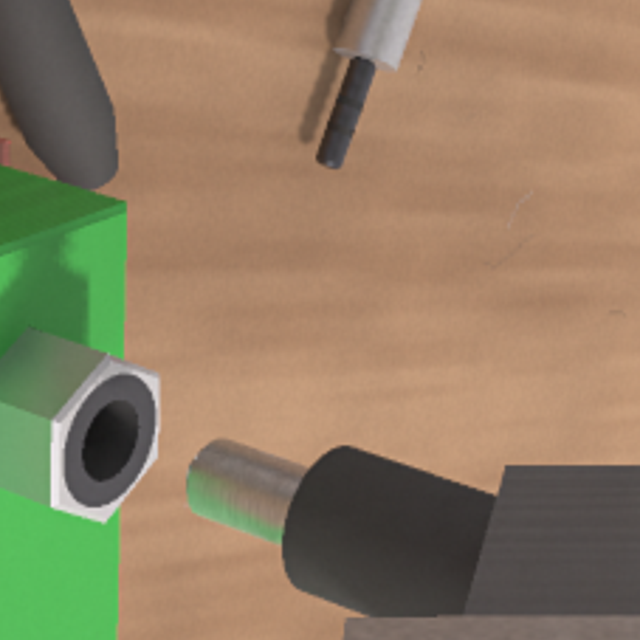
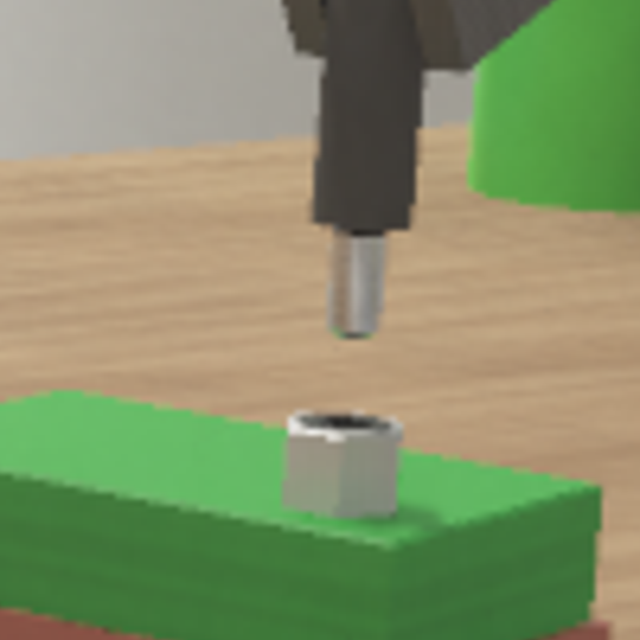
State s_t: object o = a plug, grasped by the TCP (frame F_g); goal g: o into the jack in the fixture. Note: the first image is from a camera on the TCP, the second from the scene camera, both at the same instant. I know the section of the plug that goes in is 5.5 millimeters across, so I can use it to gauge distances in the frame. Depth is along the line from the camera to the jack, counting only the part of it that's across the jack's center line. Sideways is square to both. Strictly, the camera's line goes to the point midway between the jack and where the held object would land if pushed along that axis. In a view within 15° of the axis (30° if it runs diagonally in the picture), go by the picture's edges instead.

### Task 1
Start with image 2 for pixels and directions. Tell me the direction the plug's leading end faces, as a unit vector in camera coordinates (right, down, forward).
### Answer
[-0.04, 0.95, 0.32]
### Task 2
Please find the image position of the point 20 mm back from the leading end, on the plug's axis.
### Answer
[368, 130]
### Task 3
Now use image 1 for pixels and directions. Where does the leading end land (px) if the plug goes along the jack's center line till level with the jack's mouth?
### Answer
[110, 439]
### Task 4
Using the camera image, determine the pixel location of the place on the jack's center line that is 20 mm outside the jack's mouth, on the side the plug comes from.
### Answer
[332, 520]
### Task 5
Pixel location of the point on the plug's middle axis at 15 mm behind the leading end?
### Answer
[376, 536]
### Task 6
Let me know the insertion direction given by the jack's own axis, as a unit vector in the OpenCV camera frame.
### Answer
[-0.83, -0.14, 0.54]
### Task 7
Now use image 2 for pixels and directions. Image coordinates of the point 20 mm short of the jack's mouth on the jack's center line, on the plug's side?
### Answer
[360, 220]
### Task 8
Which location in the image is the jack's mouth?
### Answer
[345, 423]
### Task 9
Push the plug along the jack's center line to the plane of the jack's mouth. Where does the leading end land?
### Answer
[345, 423]
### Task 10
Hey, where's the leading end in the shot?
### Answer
[352, 335]
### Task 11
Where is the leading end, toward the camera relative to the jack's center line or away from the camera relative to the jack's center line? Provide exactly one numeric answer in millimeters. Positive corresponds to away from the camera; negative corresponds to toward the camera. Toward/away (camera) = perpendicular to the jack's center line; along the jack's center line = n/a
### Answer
0.0
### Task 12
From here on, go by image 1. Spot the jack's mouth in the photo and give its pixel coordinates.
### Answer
[110, 440]
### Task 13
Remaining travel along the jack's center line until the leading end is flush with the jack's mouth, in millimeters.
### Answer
8.7 mm
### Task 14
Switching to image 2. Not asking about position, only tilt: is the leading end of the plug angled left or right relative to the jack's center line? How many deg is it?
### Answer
0°
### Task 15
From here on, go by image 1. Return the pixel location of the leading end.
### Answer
[204, 473]
